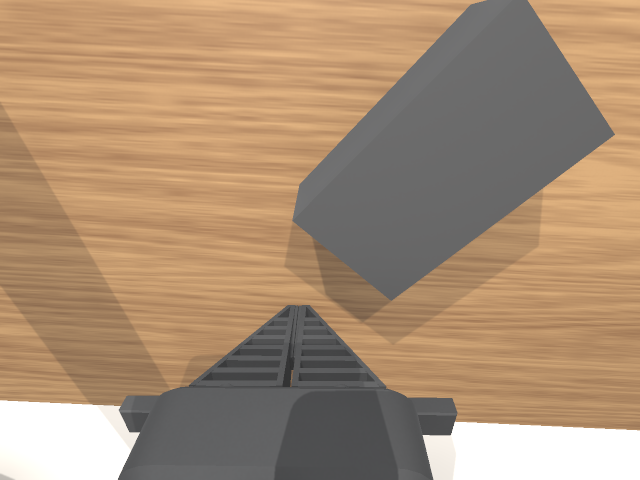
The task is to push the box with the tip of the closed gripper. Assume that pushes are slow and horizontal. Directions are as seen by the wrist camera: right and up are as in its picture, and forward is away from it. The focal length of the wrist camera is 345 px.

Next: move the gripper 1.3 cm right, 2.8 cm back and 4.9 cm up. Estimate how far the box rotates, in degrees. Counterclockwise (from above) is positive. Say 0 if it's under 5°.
-10

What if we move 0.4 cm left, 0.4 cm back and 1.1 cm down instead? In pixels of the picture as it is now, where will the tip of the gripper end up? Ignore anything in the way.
(290, 338)

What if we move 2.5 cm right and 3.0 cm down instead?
(354, 377)
